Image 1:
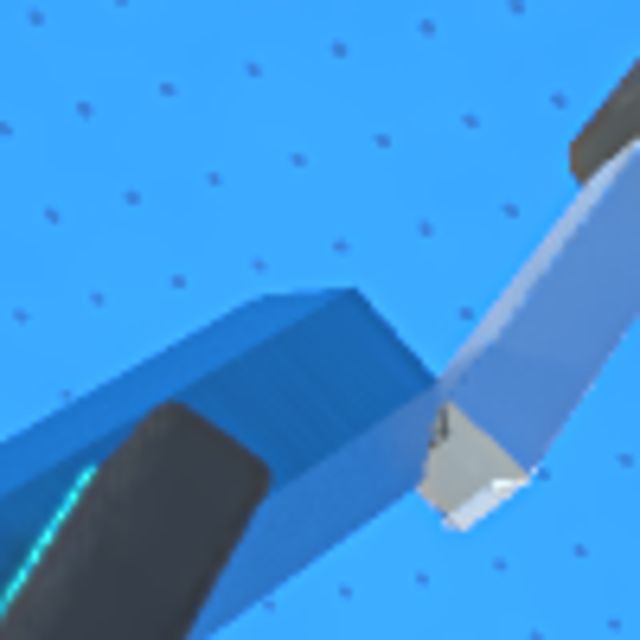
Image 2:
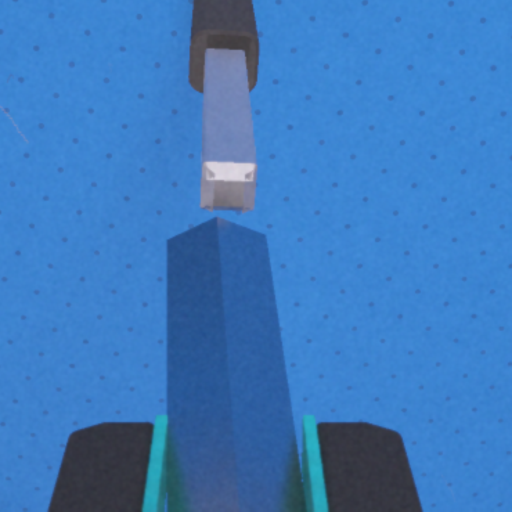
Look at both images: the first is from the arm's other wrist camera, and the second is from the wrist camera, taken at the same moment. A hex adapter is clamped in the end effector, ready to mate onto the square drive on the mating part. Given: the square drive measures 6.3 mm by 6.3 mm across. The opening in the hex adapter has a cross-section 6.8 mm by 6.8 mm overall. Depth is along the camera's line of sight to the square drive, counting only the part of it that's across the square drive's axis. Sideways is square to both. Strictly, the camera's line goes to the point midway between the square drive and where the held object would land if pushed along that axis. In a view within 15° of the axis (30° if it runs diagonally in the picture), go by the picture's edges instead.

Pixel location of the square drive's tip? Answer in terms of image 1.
[444, 480]
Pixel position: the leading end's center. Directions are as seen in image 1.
[343, 388]
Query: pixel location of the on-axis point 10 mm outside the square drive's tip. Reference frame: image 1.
[372, 579]
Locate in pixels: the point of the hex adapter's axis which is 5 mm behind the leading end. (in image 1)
[288, 424]
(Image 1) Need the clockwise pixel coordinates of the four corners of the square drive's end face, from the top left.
[380, 470], [438, 424], [508, 490], [449, 535]
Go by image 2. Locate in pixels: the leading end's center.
[216, 255]
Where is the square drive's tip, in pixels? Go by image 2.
[228, 193]
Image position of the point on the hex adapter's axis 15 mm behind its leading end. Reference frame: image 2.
[225, 371]
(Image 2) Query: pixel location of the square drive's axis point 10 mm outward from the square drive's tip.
[230, 246]
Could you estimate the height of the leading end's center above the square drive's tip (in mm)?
1.4
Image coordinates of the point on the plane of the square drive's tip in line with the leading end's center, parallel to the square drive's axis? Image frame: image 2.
[216, 248]
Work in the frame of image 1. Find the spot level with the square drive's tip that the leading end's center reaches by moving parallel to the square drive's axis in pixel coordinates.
[354, 375]
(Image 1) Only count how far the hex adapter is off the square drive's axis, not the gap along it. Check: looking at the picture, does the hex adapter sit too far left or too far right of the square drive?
Too far left
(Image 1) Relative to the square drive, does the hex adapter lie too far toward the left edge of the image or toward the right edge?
It lies too far toward the left edge.
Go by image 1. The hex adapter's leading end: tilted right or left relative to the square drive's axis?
Right
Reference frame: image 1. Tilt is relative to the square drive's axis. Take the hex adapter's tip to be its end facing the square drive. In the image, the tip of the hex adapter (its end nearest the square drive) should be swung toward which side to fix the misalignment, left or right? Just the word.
left
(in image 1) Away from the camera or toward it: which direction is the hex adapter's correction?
Away from the camera.
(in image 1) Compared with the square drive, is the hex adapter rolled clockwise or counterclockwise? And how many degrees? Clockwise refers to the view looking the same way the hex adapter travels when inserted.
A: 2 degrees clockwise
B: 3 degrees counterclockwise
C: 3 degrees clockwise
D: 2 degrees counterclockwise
B
